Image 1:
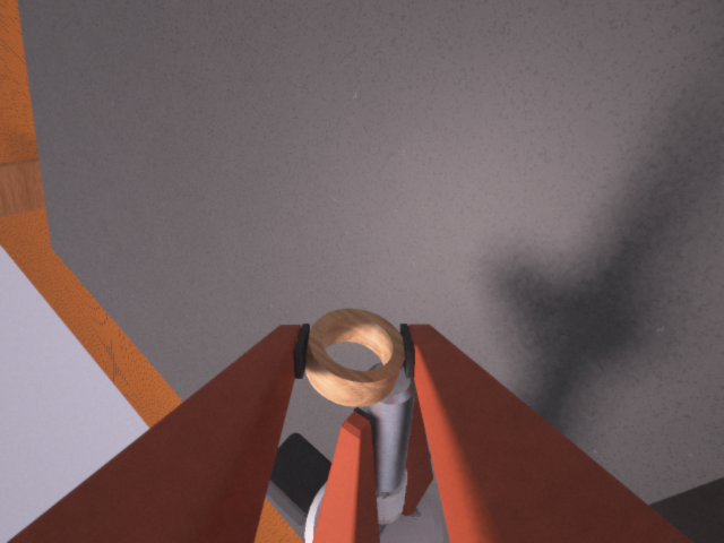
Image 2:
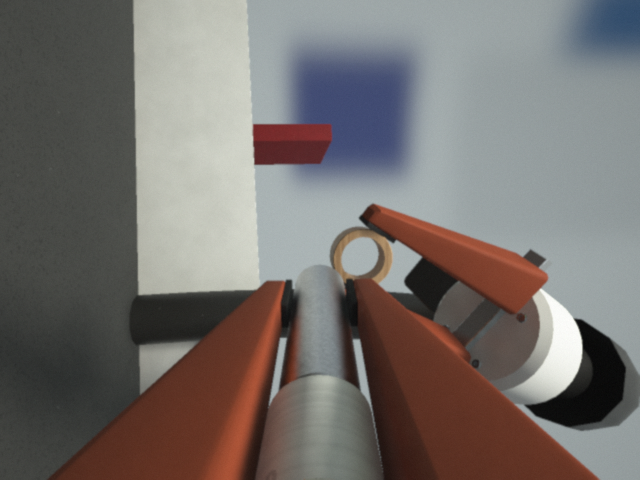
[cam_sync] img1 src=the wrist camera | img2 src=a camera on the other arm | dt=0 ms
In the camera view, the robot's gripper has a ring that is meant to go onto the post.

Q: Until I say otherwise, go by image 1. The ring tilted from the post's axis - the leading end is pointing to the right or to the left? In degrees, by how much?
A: 11° left
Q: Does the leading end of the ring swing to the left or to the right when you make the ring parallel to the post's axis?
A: Right
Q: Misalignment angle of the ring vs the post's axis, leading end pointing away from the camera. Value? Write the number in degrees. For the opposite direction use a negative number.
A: -1
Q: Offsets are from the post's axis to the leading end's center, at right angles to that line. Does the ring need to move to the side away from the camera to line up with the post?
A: Yes
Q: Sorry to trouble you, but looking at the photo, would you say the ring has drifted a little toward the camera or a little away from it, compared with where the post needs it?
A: toward
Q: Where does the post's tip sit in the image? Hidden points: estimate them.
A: (390, 378)
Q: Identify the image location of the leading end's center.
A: (351, 367)
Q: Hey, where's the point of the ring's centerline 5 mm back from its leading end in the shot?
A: (354, 354)
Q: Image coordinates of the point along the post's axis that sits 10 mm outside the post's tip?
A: (391, 357)
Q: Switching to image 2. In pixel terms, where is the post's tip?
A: (319, 285)
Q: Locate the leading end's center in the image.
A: (363, 259)
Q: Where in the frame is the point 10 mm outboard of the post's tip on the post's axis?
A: (319, 274)
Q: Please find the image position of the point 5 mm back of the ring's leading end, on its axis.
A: (360, 256)
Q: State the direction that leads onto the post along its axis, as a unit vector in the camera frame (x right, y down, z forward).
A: [0.00, 0.28, -0.96]
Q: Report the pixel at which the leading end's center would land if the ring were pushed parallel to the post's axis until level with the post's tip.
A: (370, 279)
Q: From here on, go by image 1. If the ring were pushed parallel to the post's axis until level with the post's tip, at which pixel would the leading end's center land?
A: (352, 414)
